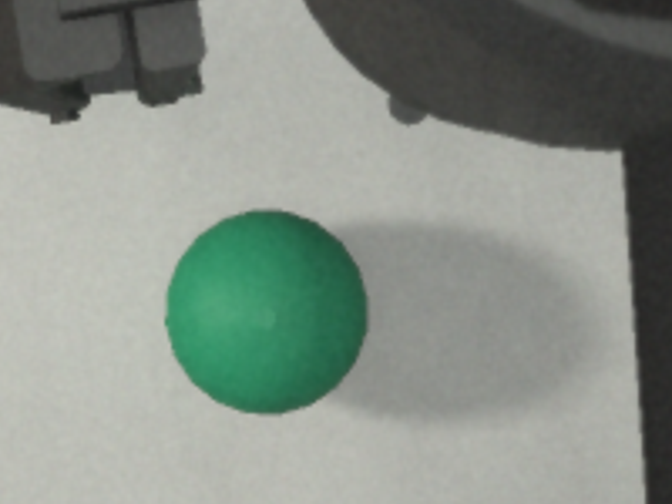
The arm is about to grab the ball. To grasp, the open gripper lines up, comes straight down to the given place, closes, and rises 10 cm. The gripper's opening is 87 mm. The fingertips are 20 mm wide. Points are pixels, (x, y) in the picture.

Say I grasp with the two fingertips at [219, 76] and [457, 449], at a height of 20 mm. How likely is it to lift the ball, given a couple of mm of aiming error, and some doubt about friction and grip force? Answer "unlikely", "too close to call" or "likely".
too close to call
